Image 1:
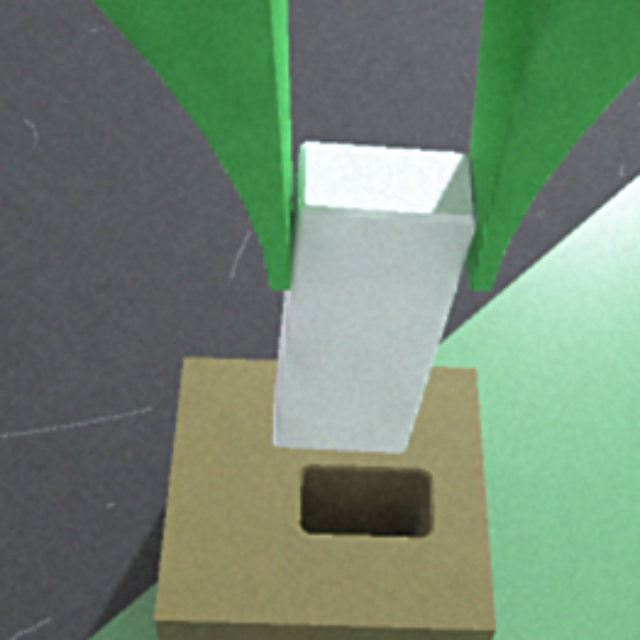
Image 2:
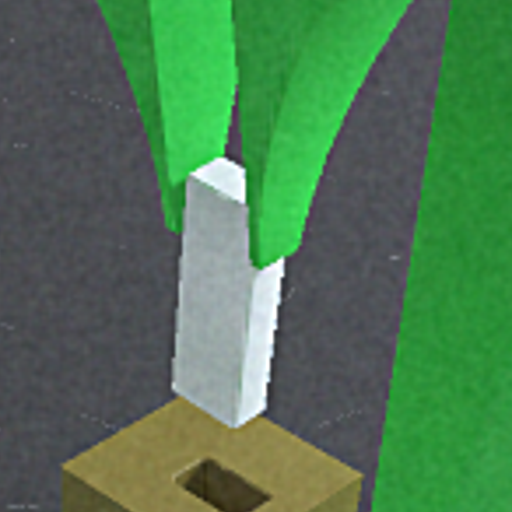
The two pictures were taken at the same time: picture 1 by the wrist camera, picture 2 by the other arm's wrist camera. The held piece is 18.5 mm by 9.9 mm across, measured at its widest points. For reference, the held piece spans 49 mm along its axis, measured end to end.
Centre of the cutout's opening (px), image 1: (365, 501)
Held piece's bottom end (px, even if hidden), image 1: (339, 421)
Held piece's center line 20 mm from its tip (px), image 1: (355, 340)
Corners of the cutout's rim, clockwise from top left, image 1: (301, 467), (429, 471), (431, 537), (299, 532)
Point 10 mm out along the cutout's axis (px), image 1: (370, 468)
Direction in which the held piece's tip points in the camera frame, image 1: [-0.10, 0.55, 0.83]
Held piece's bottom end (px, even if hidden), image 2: (217, 401)
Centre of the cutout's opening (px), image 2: (221, 487)
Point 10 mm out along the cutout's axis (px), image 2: (224, 449)
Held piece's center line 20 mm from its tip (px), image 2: (225, 320)
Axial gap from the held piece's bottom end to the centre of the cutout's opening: 18.5 mm
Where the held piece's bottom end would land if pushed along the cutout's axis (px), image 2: (212, 472)
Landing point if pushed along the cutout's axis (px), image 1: (333, 486)
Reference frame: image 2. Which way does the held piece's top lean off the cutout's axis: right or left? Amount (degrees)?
1 deg right
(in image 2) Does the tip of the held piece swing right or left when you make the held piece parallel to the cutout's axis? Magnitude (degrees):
1 deg right
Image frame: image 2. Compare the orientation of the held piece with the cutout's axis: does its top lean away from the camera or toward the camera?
Toward
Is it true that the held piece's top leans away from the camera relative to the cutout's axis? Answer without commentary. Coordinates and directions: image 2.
No
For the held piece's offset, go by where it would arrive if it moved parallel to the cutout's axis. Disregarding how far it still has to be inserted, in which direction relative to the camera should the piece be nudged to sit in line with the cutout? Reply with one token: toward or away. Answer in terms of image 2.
toward
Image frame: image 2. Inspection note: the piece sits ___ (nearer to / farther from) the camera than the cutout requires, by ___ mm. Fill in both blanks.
Farther from, 5.0 mm
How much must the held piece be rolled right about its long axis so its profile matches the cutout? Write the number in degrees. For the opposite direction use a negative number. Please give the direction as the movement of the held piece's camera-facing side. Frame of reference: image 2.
-1
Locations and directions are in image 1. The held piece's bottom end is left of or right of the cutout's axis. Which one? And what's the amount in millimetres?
5.1 mm left
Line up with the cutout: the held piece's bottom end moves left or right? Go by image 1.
Right
